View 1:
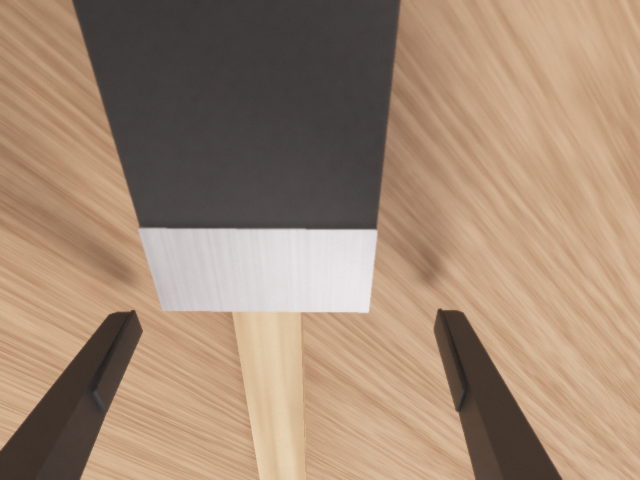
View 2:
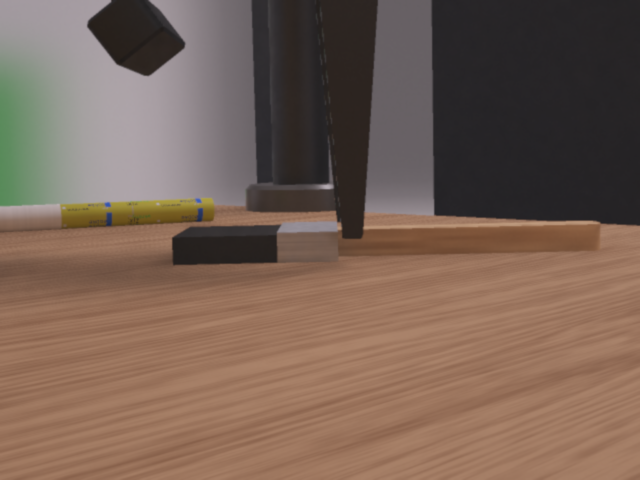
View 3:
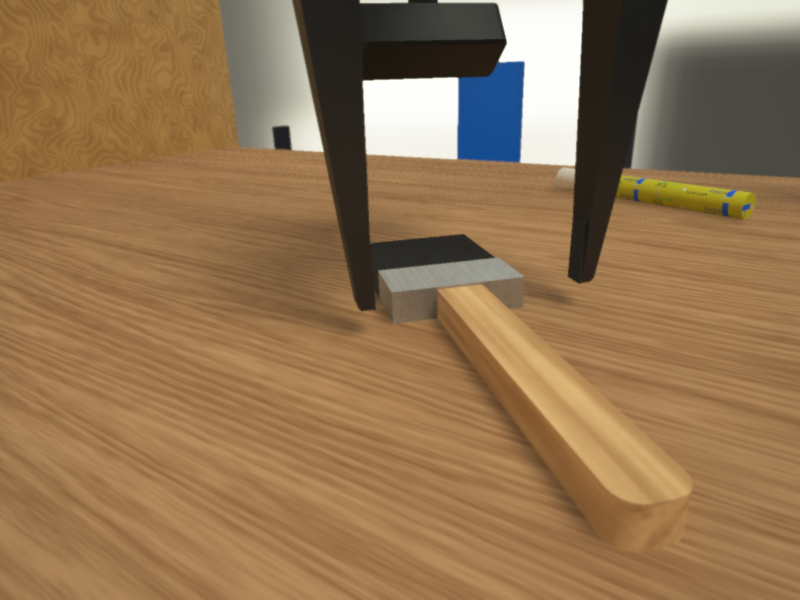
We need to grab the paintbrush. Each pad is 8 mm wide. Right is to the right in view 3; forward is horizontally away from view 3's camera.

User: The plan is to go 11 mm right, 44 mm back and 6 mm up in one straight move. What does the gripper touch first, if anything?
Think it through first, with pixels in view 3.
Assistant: Path of the gripper's tip: (477, 292) to (534, 325)
Height above the table: 11 mm to 17 mm
Nothing is in the way.
Answer: Nothing
